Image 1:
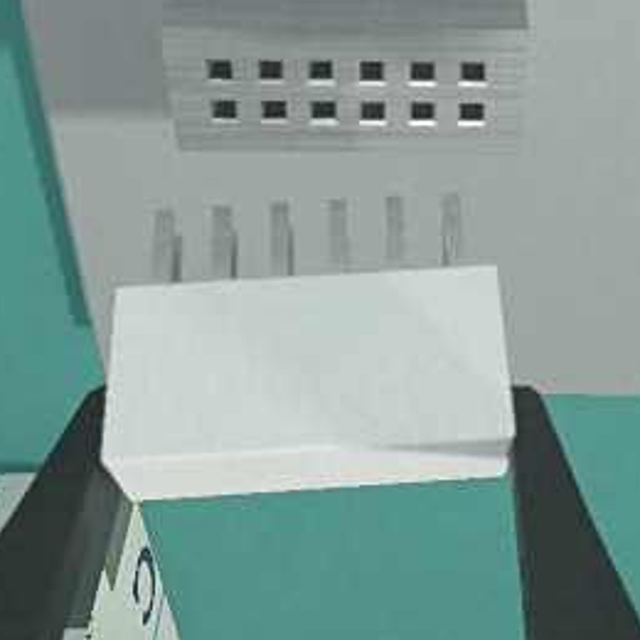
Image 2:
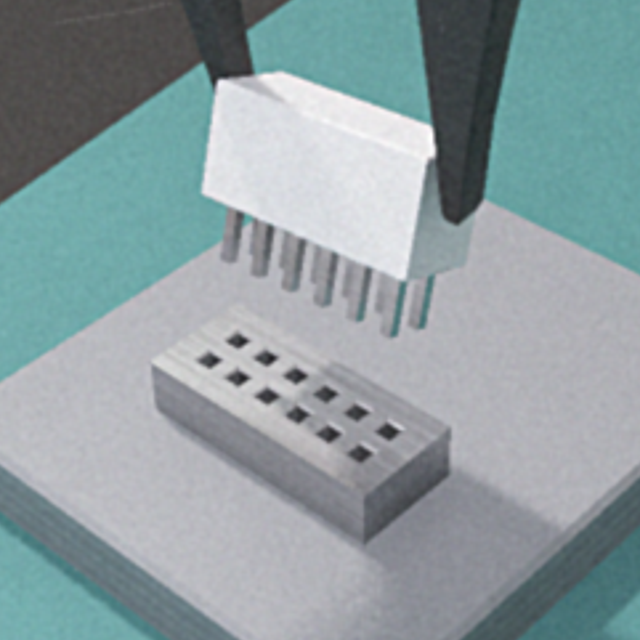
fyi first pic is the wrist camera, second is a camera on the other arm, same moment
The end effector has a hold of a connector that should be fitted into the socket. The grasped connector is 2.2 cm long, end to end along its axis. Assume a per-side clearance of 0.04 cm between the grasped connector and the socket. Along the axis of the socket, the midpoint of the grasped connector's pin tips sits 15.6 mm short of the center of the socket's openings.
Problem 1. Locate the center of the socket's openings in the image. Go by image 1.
(346, 93)

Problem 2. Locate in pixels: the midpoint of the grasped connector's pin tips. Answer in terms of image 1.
(310, 217)

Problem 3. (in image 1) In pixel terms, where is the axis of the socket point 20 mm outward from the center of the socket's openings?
(331, 234)

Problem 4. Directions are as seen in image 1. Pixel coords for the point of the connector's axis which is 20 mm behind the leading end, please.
(314, 441)

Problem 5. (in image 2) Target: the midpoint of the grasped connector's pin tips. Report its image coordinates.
(320, 293)

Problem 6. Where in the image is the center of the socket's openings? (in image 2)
(296, 393)

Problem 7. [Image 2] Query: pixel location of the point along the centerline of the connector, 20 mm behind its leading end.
(346, 131)

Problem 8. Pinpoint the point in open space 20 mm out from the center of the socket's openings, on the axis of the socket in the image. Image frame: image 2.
(291, 264)

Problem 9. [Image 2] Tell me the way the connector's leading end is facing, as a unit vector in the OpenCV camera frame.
[-0.15, 0.94, 0.32]

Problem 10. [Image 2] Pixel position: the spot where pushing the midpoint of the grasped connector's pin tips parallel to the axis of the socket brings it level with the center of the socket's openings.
(322, 392)

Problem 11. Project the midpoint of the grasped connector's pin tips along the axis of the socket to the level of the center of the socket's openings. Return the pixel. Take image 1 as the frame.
(324, 110)

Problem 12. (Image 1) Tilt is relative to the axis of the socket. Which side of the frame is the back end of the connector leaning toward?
Right

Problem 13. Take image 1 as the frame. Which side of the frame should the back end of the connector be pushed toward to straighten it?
Left

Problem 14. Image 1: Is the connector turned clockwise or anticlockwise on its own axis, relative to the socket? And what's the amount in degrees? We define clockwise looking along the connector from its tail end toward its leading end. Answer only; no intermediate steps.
0°

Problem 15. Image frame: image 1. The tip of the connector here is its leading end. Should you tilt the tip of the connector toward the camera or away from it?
away

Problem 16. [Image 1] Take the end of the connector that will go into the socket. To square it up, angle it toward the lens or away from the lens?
Away from the lens

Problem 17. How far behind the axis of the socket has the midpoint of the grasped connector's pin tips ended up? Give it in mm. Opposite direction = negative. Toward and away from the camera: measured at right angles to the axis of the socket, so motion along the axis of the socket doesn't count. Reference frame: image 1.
2

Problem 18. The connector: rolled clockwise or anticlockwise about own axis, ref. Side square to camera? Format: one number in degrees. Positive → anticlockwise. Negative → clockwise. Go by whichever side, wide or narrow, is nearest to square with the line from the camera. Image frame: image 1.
3

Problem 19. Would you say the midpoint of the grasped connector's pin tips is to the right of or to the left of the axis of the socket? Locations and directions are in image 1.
Left

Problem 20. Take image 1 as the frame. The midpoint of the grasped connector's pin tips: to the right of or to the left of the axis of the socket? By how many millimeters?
Left, 2 mm
